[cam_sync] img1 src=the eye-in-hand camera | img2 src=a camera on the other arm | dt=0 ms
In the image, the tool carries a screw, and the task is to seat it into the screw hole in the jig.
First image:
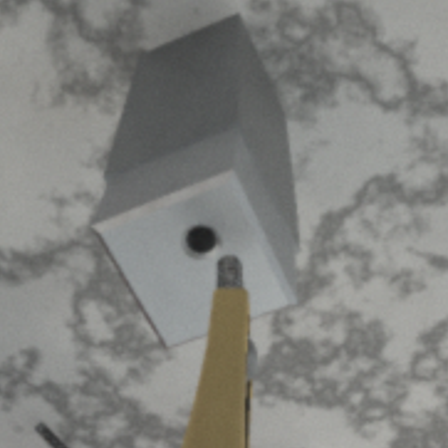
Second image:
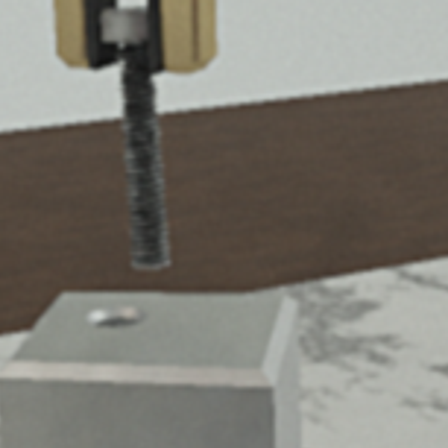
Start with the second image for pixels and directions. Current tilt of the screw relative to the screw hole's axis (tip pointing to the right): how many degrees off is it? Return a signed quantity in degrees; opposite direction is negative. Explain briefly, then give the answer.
Tip at (151, 264)
30 mm back along its center line: (136, 69)
If it were straight, that would be at (140, 71)
The difference has a component of 3.4 px to the left
At about 6.82 px/mm, that's 3.4 / 6.82 = 0.5 mm
Its rear end leans asin(0.5 / 30) = 1° that way, so its tip points to the right
Answer: 1

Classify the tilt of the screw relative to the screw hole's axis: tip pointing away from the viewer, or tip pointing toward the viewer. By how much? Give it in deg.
toward, 4°

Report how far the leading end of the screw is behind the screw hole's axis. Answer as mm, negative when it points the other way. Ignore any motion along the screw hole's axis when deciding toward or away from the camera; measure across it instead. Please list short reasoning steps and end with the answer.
The second image: tip at (151, 264), screw hole at (117, 317)
The first image: tip at (229, 266), screw hole at (200, 242)
Let g be the gap along the axis, d the offset away from the second image's camera, and s the offset to the right in the second image
s ≈ 5.6 mm
In the second image it looks 7.8 mm out along the axis: 0.95 g + 0.32 d = 7.8
In the first image it looks 4.3 mm out along the axis: 0.5 g - 0.6 d + 0.63 s = 4.3
Solving: g = 6.7 mm, d = 4.3 mm
Answer: 4.3
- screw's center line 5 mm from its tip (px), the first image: (229, 276)
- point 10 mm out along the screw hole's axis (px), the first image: (198, 265)
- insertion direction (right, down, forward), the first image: [-0.03, -0.53, 0.85]
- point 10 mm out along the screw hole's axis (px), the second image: (113, 254)
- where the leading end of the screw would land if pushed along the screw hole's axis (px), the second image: (153, 306)
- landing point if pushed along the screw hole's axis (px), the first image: (230, 250)

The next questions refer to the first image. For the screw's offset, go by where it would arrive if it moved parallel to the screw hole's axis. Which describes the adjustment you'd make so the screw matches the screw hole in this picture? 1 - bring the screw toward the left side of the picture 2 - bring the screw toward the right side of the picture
1
